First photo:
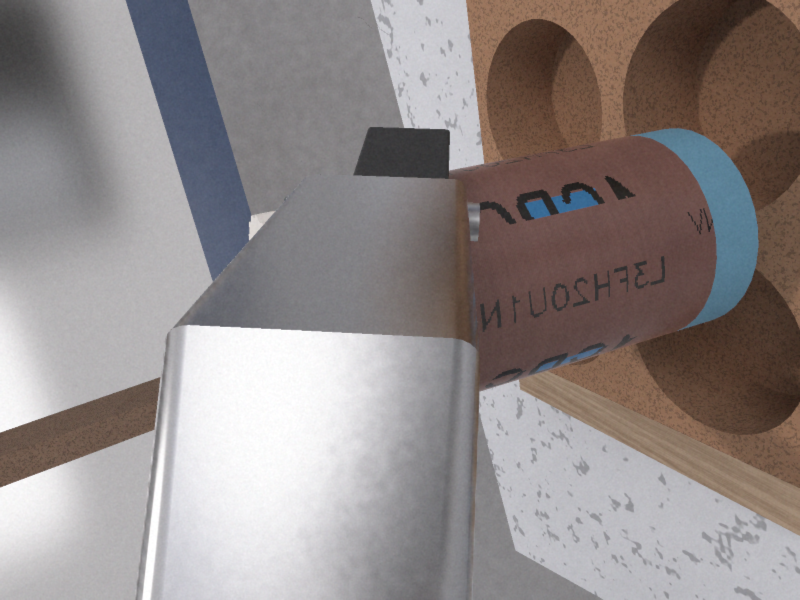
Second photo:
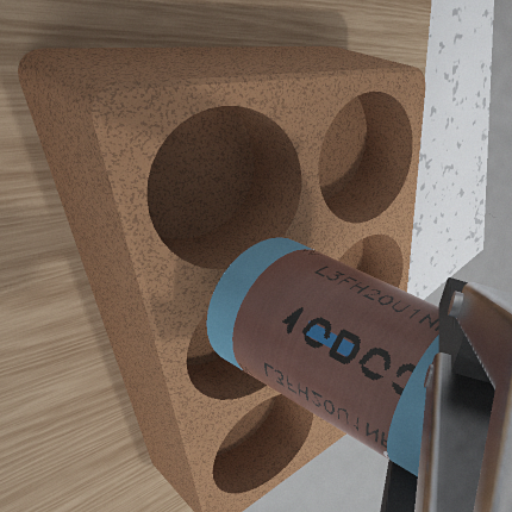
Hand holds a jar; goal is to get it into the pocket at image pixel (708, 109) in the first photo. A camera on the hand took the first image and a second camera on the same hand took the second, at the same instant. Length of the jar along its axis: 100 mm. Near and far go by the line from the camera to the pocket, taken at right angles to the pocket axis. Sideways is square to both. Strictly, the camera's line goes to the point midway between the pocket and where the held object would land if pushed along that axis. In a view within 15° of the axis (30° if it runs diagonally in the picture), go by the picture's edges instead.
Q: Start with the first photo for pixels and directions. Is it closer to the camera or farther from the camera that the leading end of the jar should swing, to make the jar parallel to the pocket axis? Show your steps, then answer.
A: If it were straight, the jar would be seen about 42° from end-on
It's seen about 49° from end-on
Its tail end leans 49 - 42 = 7° farther from the camera, so its leading end points closer to the camera
Final answer: Farther
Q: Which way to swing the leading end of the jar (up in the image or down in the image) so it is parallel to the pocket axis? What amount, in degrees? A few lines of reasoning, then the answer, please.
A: Leading end at [684, 225]
50 mm back along its center line: [503, 270]
If it were straight, that would be at [523, 285]
The difference has a component of 18.5 px up in the image
At about 4.64 px/mm, that's 18.5 / 4.64 = 4.0 mm
Its tail end leans asin(4.0 / 50) = 5° that way, so its leading end points down in the image
Final answer: Up, 5 degrees
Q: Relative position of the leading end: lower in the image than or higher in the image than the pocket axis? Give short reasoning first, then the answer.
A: Leading end at [684, 225], pocket at [708, 109]
Gap along the axis ≈ 10.7 mm
Pushed straight in, it lands at [713, 214]
Its miss has a component of 101.2 px down in the image
Scale that way ≈ 4.12 px/mm
Offset = 101.2 / 4.12 = 24.6 mm
Final answer: Lower
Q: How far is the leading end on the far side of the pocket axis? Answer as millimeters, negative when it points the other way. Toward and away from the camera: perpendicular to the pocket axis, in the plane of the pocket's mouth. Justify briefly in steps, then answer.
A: The first photo: leading end at [684, 225], pocket at [708, 109]
The second photo: leading end at [261, 299], pocket at [253, 340]
Let g be the gap along the axis, d the offset away from the first photo's camera, and s the offset downward in the first photo
s ≈ 24.5 mm
In the first photo it looks 10.1 mm out along the axis: 0.62 g + 0.78 d - 0.08 s = 10.1
In the second photo it looks -12.6 mm across the axis (down is positive): -0.97 d - 0.23 s = -12.6
Solving: g = 10.4 mm, d = 7.2 mm
Final answer: 7.2
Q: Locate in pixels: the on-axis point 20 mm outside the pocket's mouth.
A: [649, 126]
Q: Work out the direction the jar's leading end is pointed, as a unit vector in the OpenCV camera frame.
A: [0.92, -0.23, 0.31]
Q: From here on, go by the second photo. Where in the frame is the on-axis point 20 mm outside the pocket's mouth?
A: [285, 365]
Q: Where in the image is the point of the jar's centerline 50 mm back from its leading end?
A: [376, 360]
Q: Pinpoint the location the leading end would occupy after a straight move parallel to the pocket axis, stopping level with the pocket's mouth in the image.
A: [243, 286]
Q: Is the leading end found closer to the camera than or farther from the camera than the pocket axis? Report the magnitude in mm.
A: Closer, 21.6 mm
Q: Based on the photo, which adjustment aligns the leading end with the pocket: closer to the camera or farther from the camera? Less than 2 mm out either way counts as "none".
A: Farther
